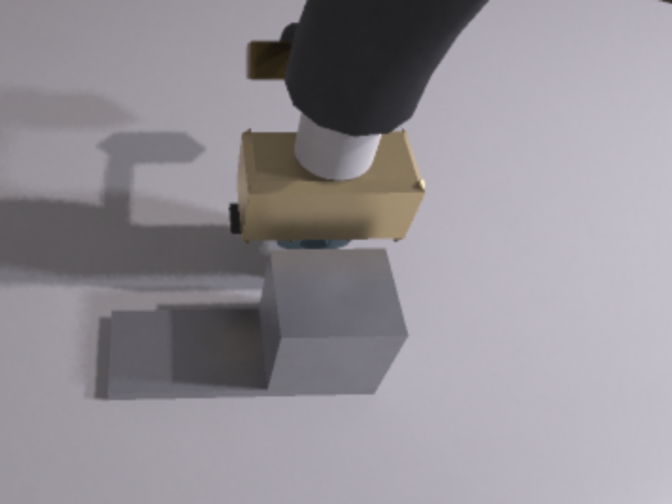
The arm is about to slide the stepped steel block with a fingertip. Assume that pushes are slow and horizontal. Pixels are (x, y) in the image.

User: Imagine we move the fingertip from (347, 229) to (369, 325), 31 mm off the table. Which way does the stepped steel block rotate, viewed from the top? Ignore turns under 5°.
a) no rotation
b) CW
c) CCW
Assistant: b
